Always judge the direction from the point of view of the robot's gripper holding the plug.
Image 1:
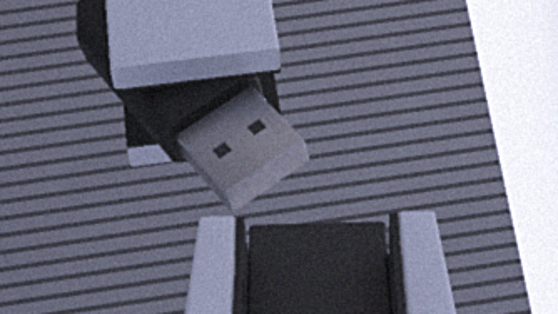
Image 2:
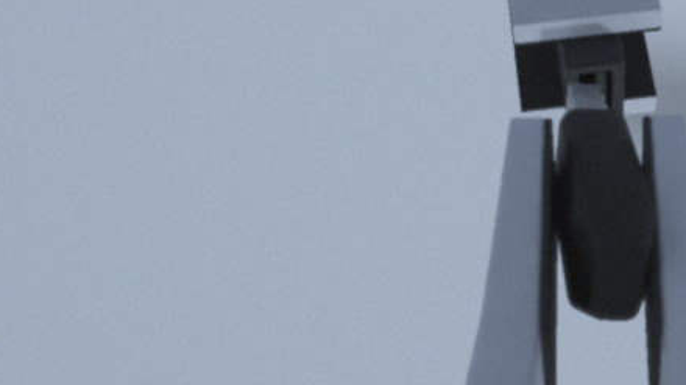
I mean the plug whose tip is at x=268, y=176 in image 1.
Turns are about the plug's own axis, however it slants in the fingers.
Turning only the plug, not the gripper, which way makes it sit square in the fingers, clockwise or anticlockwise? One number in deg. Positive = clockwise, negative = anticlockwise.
-6.9
